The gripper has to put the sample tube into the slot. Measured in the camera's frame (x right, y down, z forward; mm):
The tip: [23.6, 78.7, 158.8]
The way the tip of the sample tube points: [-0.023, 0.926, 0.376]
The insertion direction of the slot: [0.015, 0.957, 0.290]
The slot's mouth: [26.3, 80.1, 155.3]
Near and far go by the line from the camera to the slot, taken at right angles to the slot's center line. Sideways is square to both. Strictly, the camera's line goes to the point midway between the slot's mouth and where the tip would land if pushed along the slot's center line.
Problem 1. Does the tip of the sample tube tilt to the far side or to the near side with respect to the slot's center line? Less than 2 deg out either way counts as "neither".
far side
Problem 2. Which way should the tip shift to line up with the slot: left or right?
right
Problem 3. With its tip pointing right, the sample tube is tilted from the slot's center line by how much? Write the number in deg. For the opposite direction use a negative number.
-3
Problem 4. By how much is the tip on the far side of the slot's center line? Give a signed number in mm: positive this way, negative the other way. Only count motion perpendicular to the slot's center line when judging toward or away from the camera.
3.2
